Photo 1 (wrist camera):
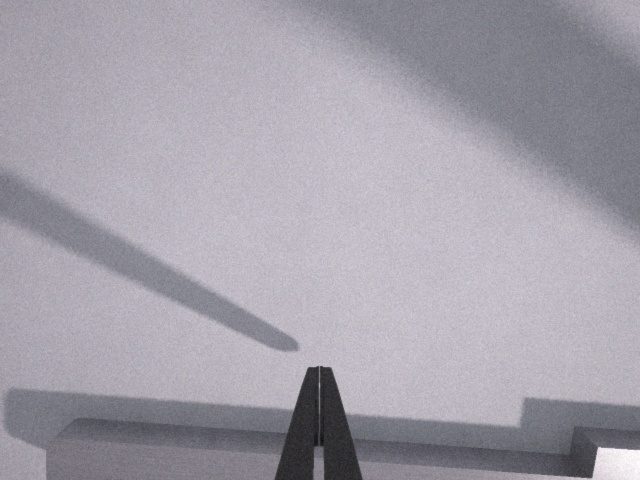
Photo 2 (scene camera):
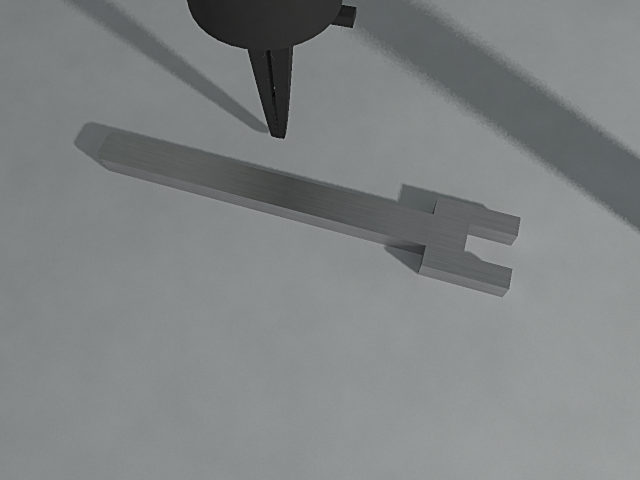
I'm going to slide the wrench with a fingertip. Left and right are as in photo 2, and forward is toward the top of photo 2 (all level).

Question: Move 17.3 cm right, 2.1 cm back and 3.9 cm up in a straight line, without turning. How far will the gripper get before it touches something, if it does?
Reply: All the way
